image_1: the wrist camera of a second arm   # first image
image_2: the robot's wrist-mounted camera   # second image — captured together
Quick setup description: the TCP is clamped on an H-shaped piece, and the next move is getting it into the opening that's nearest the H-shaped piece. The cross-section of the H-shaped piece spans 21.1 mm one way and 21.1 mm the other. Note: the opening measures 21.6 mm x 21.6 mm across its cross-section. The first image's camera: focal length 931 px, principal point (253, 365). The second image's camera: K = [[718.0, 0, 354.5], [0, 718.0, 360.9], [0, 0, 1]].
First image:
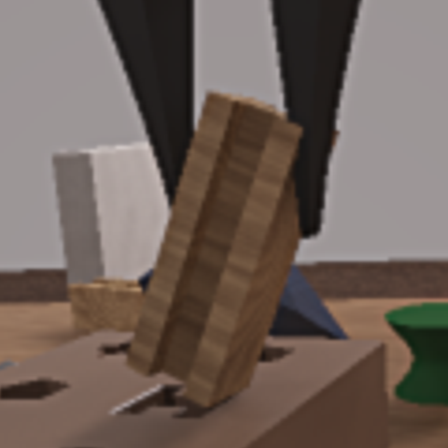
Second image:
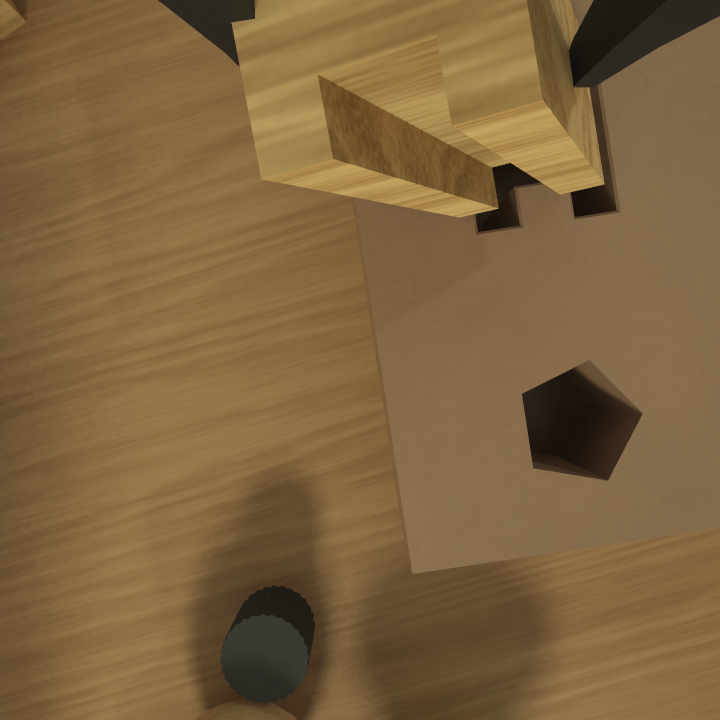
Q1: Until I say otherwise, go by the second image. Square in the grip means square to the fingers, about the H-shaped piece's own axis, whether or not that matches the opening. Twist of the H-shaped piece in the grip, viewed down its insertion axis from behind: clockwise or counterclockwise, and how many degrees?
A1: Counterclockwise 11°

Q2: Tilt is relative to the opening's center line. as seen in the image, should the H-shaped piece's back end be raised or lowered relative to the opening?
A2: it should be raised.

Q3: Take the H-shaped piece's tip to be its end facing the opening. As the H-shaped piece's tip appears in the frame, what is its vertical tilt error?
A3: Tip tilted up

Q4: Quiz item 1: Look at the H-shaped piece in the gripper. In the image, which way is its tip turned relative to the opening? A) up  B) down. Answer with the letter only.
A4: A

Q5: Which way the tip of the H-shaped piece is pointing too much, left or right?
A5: It points too much to the right.

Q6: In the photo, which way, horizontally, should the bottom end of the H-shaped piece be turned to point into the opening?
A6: Left

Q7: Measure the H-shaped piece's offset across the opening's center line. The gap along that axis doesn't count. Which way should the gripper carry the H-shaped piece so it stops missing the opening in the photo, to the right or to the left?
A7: It should carry it to the right.

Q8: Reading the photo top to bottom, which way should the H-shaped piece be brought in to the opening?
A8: Toward the bottom

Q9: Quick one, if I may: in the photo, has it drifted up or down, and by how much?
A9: Up, 1.4 mm

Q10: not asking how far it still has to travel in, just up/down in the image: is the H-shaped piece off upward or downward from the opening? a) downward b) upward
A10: b
